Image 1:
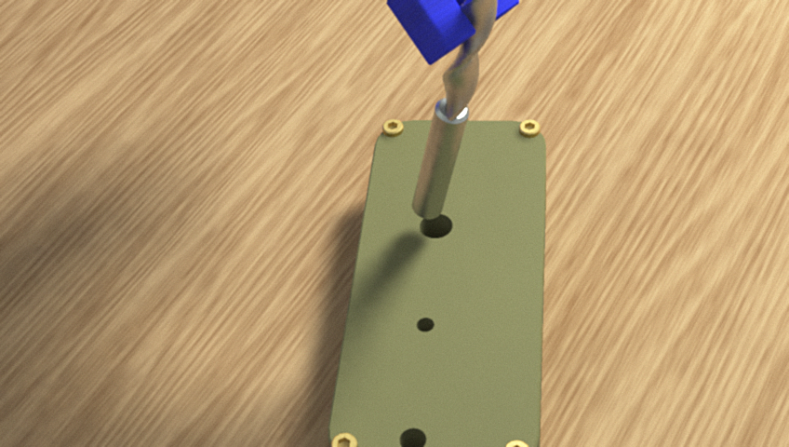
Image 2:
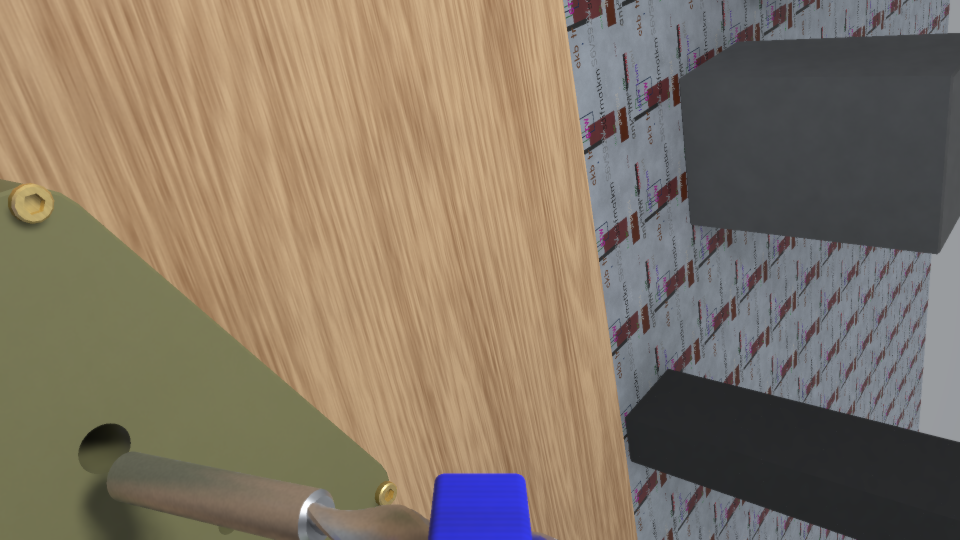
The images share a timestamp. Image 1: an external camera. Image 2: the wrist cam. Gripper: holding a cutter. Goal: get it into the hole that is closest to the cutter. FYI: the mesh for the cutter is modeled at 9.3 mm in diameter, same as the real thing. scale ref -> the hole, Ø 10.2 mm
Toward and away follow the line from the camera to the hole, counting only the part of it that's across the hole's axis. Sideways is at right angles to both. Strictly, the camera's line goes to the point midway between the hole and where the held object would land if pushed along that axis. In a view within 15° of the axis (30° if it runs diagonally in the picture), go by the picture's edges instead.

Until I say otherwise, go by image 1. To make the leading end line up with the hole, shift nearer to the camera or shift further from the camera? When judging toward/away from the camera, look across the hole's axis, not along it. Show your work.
Image 1: leading end at [426, 208], hole at [436, 225]
Image 2: leading end at [125, 475], hole at [105, 448]
Let g be the gap along the axis, d the offset away from image 1's camera, and s the offset to the right in image 1
s ≈ -2.2 mm
In image 1 it looks 5.6 mm out along the axis: 0.67 g + 0.74 d = 5.6
In image 2 it looks 6.0 mm out along the axis: 0.52 g - 0.84 d - 0.16 s = 6.0
Solving: g = 9.4 mm, d = -0.9 mm
So: further
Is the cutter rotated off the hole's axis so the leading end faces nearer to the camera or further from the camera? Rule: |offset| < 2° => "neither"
further
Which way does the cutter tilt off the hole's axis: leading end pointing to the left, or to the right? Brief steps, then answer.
Leading end at [426, 208]
50 mm back along its center line: [454, 99]
If it were straight, that would be at [413, 81]
The difference has a component of 39.5 px to the right
At about 3.78 px/mm, that's 39.5 / 3.78 = 10.4 mm
Its rear end leans asin(10.4 / 50) = 12° that way, so its leading end points to the left
So: left
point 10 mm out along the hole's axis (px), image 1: [433, 203]
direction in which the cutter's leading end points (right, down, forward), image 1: [-0.12, 0.56, 0.82]
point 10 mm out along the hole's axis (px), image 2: [129, 464]
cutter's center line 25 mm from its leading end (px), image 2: [223, 497]
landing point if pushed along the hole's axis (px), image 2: [102, 460]
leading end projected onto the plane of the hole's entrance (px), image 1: [429, 228]
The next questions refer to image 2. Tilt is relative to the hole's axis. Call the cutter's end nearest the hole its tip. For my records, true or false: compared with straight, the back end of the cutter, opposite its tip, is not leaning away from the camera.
False
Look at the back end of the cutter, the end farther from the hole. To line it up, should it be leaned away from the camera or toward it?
Toward it
